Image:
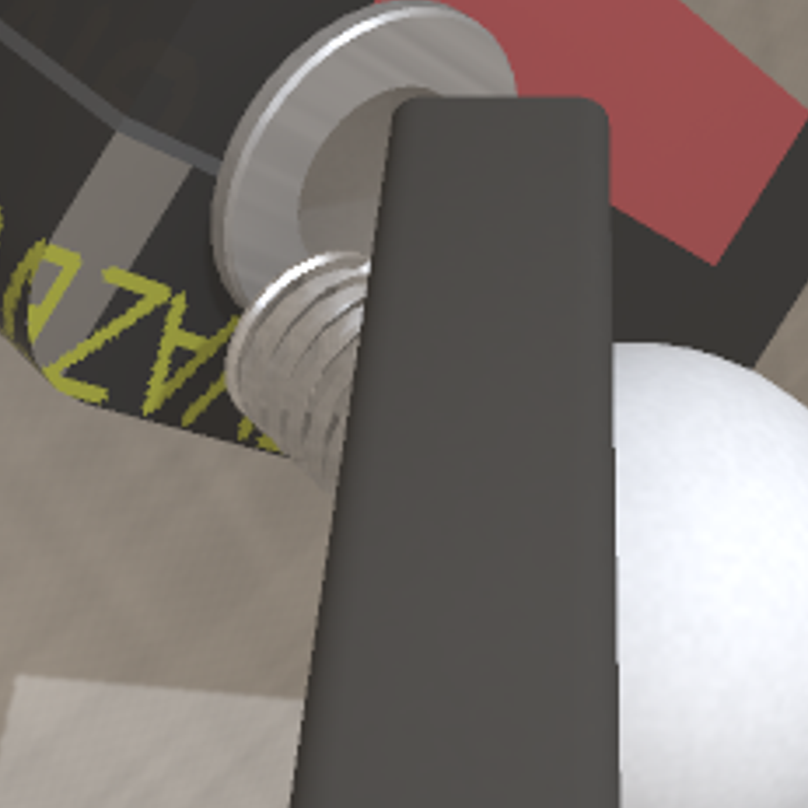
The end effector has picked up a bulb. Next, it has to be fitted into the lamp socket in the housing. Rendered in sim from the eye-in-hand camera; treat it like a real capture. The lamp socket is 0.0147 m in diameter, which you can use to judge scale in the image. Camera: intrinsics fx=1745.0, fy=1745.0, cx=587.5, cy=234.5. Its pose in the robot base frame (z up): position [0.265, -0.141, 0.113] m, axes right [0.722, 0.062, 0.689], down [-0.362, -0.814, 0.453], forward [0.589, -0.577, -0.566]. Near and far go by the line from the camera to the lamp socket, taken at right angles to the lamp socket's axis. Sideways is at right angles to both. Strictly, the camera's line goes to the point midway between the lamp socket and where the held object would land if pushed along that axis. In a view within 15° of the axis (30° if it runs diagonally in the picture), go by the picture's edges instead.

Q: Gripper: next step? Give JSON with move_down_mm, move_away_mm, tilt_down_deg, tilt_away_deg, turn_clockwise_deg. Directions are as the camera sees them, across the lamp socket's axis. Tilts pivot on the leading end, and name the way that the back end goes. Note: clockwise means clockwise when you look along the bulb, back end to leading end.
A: {"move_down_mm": -11.5, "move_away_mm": 0.8, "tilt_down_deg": -1, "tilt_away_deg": 0, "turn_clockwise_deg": 0}
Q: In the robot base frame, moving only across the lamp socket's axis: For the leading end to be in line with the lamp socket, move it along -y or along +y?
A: +y
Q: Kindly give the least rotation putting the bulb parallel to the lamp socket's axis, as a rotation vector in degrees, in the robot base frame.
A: [-1, 1, 0]
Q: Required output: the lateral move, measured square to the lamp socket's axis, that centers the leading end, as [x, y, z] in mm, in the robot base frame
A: [9.5, 6.6, 0.0]
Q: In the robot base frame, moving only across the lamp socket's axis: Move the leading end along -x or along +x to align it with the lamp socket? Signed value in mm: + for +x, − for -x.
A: 9
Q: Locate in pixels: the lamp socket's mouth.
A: [383, 182]
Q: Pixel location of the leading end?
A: [306, 333]
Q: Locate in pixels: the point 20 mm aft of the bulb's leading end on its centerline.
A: [497, 495]
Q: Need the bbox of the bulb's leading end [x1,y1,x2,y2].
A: [221, 247, 384, 417]
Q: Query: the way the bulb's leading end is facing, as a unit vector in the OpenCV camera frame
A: [-0.68, -0.47, 0.57]
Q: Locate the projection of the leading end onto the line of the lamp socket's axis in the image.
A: [415, 204]
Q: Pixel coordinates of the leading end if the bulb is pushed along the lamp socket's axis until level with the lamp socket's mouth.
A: [275, 308]
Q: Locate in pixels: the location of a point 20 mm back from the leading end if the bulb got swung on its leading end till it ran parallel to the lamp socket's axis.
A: [500, 491]
